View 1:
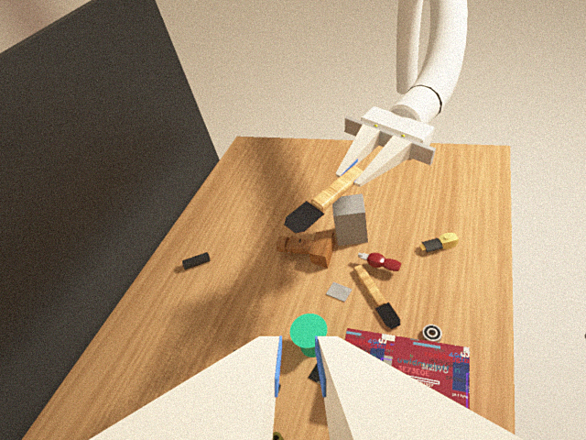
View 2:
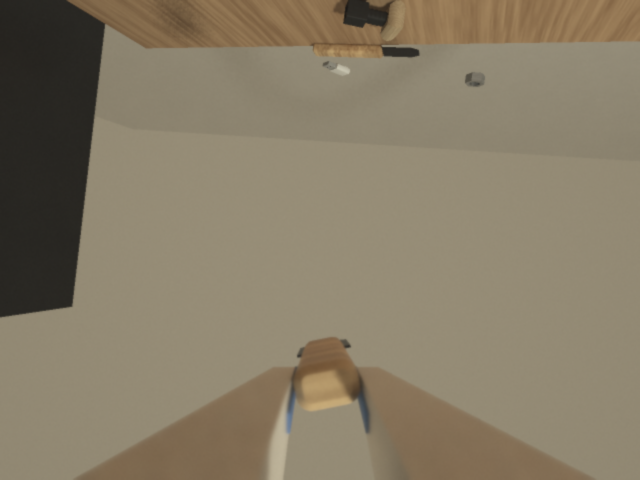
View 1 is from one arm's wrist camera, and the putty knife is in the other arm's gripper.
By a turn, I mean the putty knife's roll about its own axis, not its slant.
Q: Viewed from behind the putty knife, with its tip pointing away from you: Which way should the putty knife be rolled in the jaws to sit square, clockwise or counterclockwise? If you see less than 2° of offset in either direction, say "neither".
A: clockwise
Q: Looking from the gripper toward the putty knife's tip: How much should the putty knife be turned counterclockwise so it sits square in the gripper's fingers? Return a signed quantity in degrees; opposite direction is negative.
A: -11
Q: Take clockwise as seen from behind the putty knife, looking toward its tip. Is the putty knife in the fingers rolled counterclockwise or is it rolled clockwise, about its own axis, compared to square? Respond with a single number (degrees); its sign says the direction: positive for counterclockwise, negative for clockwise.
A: +11
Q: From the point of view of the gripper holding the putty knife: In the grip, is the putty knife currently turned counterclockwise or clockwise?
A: counterclockwise
